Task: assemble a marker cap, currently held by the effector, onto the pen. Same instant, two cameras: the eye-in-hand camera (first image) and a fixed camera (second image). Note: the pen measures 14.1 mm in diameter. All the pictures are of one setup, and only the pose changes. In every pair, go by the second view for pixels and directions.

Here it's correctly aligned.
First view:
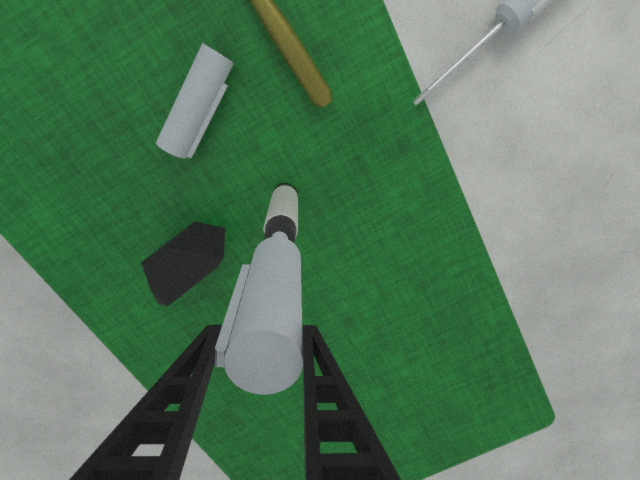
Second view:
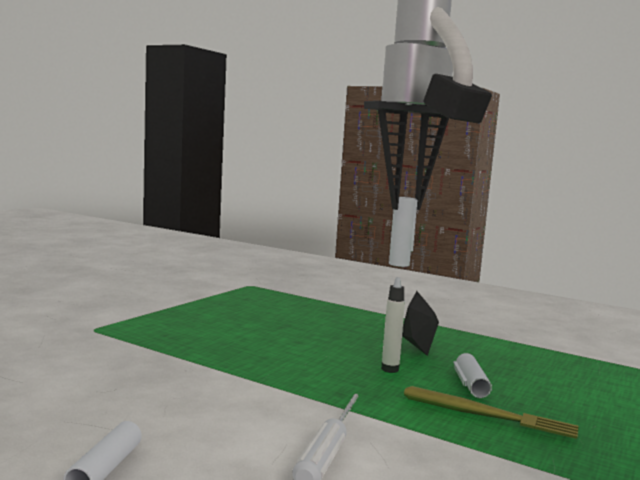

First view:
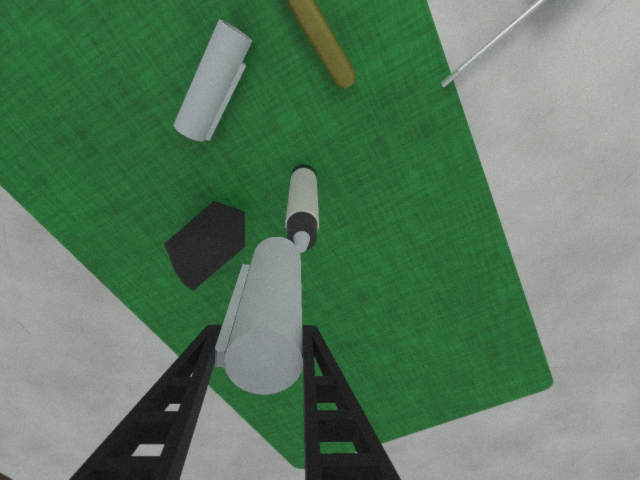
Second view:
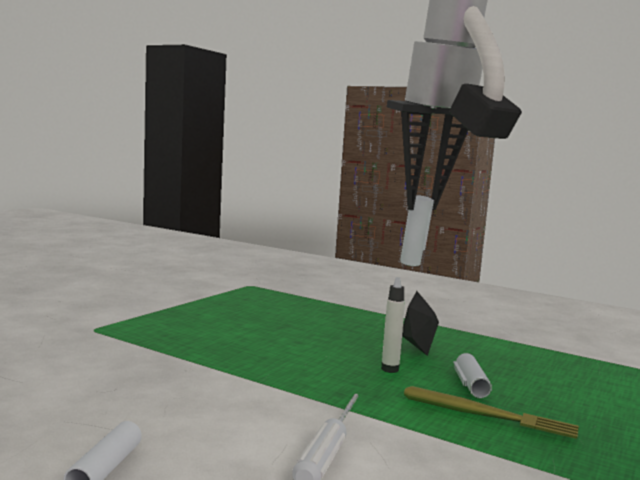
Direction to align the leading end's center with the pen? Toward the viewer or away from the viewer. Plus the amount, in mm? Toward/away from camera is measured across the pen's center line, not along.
toward, 2 mm
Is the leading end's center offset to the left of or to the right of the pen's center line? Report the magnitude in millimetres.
right, 9 mm
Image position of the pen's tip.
(398, 277)
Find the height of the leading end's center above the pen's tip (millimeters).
14 mm
